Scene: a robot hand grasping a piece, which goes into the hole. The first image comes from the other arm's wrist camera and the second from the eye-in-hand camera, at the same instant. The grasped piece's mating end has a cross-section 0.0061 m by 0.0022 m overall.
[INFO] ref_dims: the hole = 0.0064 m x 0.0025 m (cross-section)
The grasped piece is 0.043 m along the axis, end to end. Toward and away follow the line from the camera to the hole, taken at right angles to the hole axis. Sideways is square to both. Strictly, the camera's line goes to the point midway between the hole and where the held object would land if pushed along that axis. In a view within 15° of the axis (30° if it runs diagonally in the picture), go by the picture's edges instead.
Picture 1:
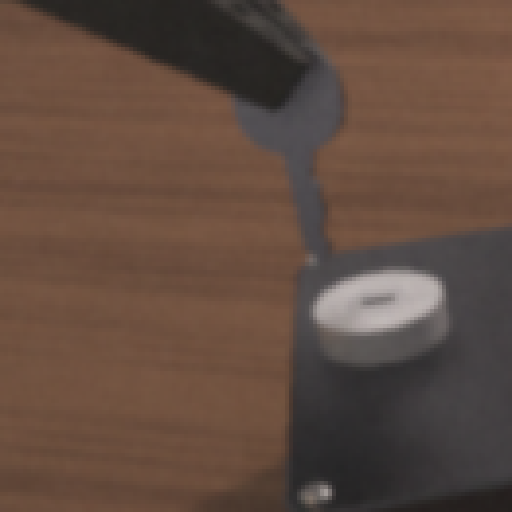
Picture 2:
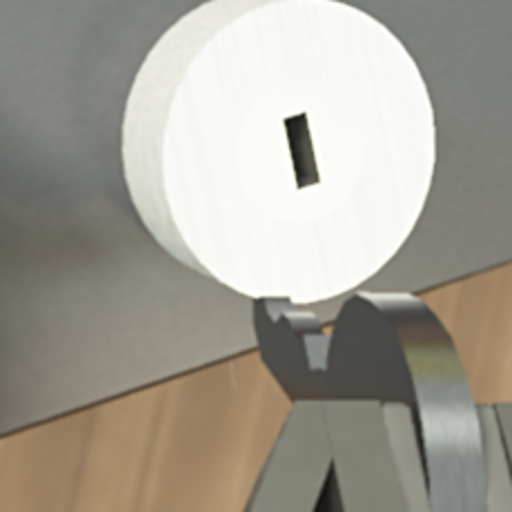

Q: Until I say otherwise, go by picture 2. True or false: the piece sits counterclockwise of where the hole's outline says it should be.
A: False.
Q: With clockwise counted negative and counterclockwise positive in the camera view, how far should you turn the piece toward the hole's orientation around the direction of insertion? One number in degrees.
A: +13°
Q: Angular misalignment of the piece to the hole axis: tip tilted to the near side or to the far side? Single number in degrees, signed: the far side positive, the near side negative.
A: 13
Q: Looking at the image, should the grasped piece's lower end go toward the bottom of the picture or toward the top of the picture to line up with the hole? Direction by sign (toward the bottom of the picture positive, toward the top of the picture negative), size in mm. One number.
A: -13.0
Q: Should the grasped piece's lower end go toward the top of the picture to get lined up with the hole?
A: yes
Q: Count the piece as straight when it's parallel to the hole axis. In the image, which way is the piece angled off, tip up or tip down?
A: Tip up
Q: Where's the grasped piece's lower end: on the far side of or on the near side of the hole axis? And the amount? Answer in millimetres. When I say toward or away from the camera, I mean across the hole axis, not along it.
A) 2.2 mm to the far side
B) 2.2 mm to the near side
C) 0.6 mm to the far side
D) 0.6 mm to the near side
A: B
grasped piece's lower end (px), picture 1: (323, 260)
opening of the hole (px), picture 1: (378, 300)
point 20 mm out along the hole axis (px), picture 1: (357, 209)
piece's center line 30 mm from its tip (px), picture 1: (291, 111)
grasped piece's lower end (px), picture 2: (266, 309)
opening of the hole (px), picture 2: (301, 150)
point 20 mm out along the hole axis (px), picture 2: (445, 194)
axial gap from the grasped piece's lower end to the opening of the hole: 6.4 mm
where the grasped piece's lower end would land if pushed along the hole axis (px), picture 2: (226, 290)
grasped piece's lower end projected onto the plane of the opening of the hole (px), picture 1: (330, 288)
